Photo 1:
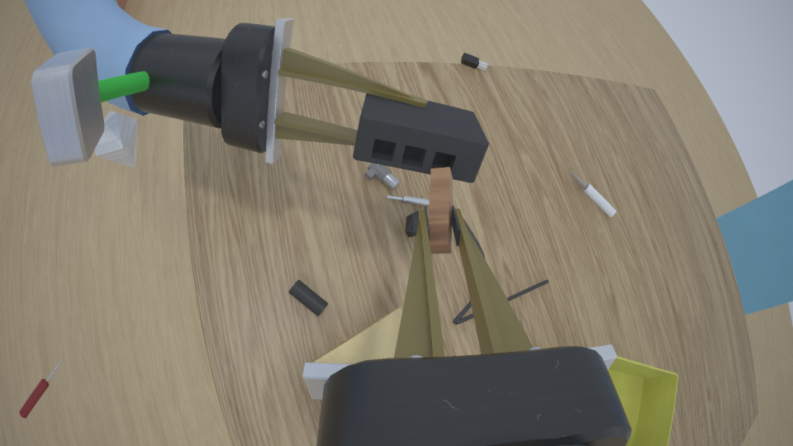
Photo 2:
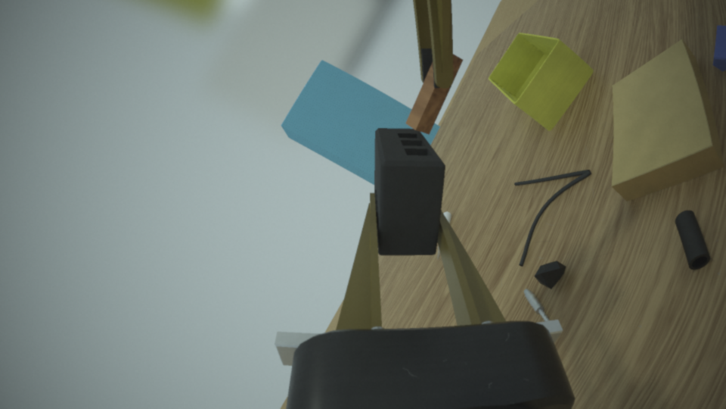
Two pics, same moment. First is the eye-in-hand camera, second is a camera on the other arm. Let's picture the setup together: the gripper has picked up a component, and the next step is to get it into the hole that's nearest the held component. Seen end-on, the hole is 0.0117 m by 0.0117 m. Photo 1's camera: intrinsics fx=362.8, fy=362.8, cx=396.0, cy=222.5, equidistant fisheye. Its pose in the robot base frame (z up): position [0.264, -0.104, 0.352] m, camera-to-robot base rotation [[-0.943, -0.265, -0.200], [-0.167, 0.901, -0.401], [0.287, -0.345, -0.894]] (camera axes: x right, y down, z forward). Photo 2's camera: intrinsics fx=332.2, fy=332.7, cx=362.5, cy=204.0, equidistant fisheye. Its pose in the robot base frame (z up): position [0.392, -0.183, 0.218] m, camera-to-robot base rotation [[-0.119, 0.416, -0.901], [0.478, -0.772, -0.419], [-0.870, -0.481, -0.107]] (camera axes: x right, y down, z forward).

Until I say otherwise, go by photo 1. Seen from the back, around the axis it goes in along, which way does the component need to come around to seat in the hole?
Clockwise
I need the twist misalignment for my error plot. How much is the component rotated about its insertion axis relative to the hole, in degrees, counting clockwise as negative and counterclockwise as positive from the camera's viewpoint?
27°
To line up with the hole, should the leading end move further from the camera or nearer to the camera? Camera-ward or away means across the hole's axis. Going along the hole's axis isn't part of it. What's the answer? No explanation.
nearer
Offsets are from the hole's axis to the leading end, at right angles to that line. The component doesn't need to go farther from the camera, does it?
No, it doesn't.
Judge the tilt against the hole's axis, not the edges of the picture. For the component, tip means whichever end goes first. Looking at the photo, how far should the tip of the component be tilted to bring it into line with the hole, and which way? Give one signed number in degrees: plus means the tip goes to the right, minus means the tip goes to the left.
-10°
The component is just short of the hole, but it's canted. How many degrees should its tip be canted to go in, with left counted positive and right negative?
+10°
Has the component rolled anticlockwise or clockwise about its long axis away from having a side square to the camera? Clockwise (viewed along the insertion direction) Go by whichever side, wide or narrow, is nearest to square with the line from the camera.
anticlockwise
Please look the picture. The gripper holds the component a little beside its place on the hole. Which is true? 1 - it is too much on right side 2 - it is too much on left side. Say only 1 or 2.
2
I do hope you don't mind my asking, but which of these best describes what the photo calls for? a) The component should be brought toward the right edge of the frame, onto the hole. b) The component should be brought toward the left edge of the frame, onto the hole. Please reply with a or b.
a
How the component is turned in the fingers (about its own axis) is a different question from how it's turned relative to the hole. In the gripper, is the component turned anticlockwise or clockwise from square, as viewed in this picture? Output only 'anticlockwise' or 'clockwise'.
anticlockwise
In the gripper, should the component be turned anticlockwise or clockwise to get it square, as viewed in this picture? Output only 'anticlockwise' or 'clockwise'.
clockwise
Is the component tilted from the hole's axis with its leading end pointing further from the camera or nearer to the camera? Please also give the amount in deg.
19° nearer
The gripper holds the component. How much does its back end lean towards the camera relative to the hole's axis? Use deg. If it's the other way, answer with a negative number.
-19
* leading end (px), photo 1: [442, 173]
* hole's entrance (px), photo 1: [443, 162]
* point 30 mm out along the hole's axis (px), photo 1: [449, 192]
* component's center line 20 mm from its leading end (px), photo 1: [441, 204]
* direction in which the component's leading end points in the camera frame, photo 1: [0.10, -0.86, 0.50]
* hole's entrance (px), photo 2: [408, 135]
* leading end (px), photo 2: [417, 128]
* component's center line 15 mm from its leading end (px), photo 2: [428, 104]
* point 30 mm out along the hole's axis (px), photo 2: [410, 82]
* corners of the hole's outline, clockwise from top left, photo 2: [397, 133], [417, 133], [420, 138], [399, 137]
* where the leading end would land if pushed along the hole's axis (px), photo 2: [417, 135]
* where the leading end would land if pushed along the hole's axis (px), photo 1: [441, 170]
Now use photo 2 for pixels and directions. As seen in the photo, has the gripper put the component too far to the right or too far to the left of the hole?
It has put it too far to the right.
